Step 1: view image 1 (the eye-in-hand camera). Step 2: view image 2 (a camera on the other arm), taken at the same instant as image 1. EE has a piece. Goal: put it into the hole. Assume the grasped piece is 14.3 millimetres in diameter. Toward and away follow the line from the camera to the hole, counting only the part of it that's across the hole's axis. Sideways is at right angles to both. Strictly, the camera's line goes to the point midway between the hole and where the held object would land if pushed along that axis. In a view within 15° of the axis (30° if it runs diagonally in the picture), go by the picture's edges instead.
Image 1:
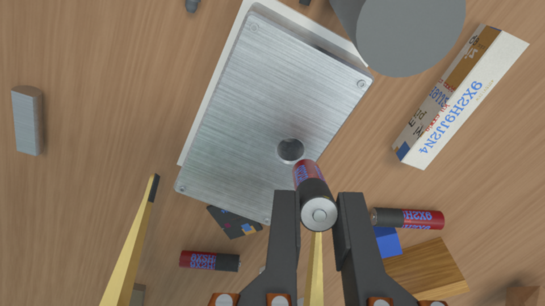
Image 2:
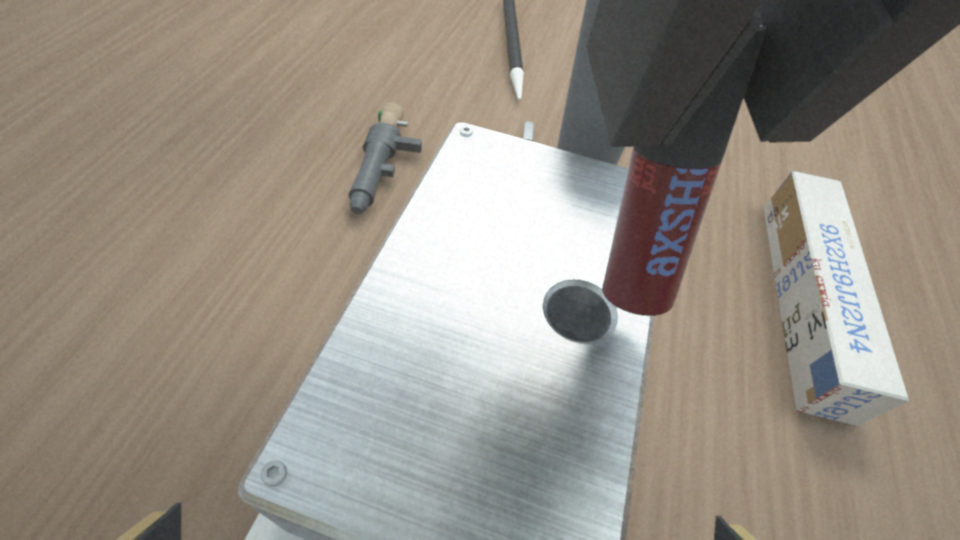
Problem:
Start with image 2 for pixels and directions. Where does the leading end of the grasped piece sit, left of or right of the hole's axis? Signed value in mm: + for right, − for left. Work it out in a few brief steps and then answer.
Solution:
Tip at (637, 295), hole at (580, 310)
Gap along the axis ≈ 12.2 mm
Pushed straight in, it lands at (618, 325)
Its miss has a component of 41.0 px right
Scale that way ≈ 4.61 px/mm
Offset = 41.0 / 4.61 = 8.9 mm
=> 8.9

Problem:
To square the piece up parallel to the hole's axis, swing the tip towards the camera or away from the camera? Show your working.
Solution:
If it were straight, the piece would be seen about 40° from end-on
It's seen about 56° from end-on
Its rear end leans 56 - 40 = 16° away from the camera, so its tip points towards the camera
=> away
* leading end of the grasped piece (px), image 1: (305, 171)
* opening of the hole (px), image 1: (290, 151)
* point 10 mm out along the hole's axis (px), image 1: (291, 161)
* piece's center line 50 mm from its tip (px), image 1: (319, 214)
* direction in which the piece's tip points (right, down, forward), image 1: [0.01, -0.23, 0.97]
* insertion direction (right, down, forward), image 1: [0.02, -0.54, 0.84]
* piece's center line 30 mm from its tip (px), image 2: (676, 153)
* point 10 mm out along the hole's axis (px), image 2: (591, 284)
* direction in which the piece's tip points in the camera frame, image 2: [-0.04, 0.82, 0.57]
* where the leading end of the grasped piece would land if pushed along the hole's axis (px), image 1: (304, 158)

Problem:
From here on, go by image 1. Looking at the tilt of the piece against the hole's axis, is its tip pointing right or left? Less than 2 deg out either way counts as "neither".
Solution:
left
